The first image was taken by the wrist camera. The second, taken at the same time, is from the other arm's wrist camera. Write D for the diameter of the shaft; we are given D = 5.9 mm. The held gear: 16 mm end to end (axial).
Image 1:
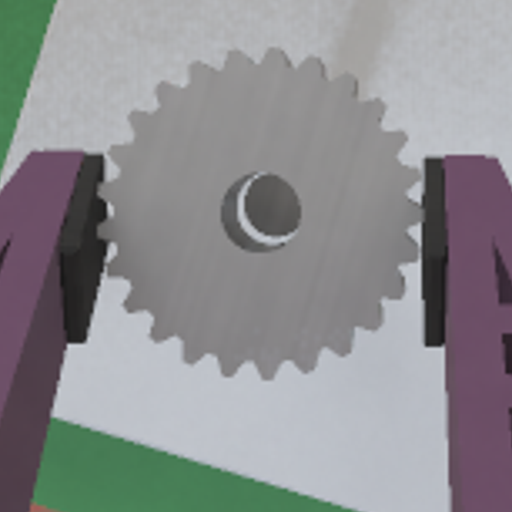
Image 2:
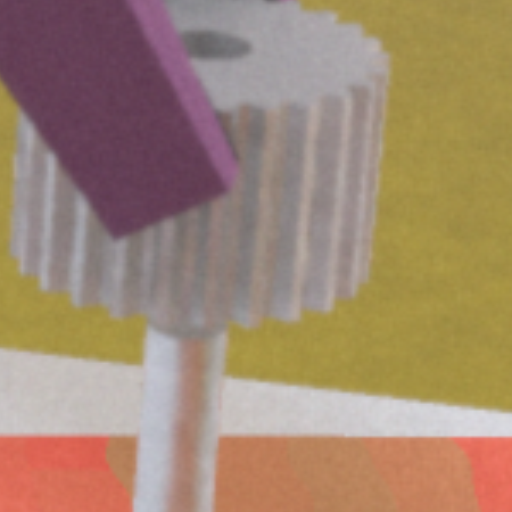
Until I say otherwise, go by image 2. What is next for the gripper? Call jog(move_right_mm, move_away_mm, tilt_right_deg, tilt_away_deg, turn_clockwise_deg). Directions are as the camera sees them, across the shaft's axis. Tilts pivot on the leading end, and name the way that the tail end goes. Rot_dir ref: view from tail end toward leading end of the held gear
jog(0.2, 0.0, 0, 0, 0)
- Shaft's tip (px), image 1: [276, 204]
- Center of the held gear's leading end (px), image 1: [273, 207]
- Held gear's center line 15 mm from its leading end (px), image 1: [261, 212]
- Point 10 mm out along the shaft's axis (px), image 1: [270, 206]
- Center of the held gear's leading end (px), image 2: [190, 254]
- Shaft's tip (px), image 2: [187, 323]
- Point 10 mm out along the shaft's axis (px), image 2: [197, 196]
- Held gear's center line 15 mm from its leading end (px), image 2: [206, 59]
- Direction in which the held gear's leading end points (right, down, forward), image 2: [-0.10, 0.94, 0.32]
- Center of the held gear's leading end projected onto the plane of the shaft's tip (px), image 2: [185, 322]
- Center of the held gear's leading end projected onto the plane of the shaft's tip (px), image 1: [276, 205]
